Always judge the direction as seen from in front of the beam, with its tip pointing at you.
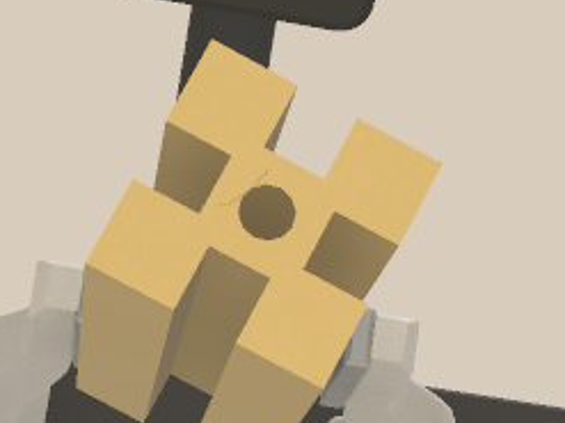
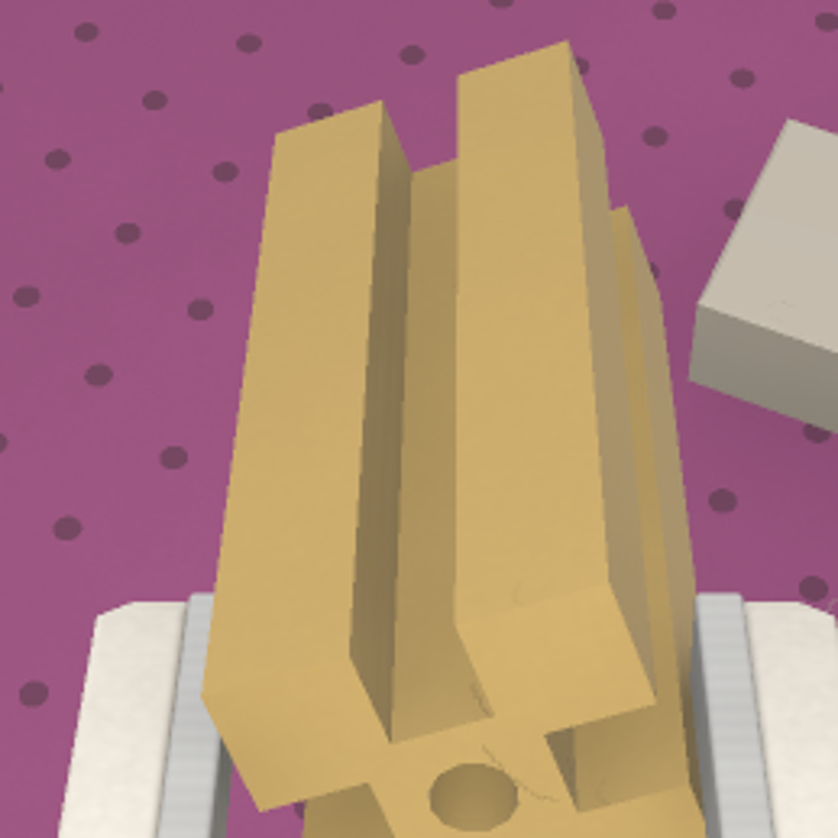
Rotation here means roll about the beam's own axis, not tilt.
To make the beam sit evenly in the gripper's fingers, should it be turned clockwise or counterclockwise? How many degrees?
Counterclockwise, 19°
